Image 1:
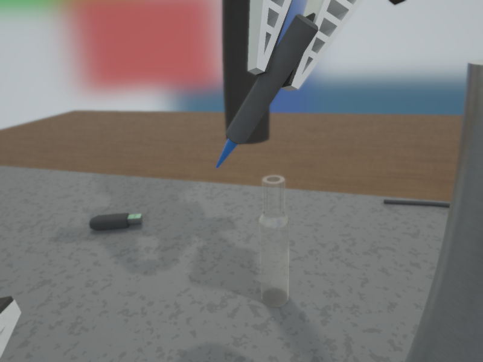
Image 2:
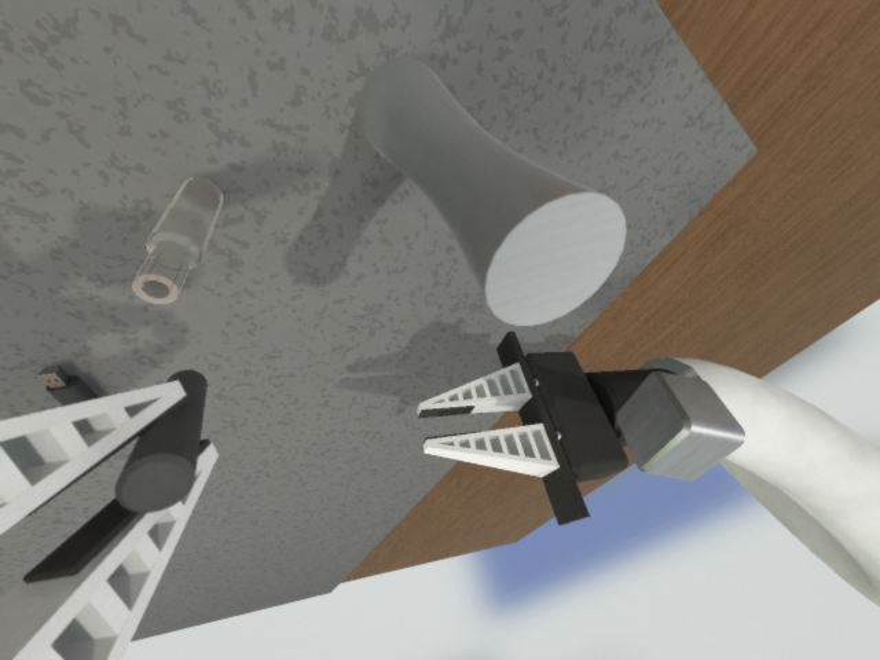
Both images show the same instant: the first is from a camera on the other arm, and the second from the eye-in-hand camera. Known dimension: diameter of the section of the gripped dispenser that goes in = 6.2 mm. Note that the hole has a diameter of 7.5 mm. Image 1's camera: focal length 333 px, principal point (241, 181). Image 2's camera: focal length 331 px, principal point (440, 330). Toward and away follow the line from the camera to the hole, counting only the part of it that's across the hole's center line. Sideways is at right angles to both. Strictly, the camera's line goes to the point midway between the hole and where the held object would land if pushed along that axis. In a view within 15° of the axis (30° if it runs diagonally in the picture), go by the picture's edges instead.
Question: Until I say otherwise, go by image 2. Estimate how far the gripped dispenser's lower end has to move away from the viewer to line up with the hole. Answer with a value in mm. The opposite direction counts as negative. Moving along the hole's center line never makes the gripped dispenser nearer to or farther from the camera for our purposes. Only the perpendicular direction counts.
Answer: -25
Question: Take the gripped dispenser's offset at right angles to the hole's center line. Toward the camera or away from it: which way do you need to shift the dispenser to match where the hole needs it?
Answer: Toward
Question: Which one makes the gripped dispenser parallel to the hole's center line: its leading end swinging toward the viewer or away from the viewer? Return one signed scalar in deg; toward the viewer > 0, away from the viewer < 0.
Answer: 34
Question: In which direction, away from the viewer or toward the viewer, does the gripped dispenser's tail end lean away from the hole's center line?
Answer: Toward
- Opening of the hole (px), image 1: (273, 179)
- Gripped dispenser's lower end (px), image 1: (216, 167)
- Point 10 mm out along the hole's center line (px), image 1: (273, 162)
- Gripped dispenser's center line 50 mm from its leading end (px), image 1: (267, 86)
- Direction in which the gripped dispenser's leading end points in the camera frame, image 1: [-0.49, 0.70, 0.51]
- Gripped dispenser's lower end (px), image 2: (191, 370)
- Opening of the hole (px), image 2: (156, 289)
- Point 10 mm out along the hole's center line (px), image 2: (146, 308)
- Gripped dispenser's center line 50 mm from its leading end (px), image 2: (176, 419)
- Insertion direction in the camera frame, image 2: [-0.29, -0.67, 0.68]
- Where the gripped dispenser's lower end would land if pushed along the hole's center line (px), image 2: (197, 351)
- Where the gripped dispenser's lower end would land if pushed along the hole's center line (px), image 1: (218, 185)
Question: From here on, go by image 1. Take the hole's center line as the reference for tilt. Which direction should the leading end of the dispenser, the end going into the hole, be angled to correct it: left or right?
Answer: right
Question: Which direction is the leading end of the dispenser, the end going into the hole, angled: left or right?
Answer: left
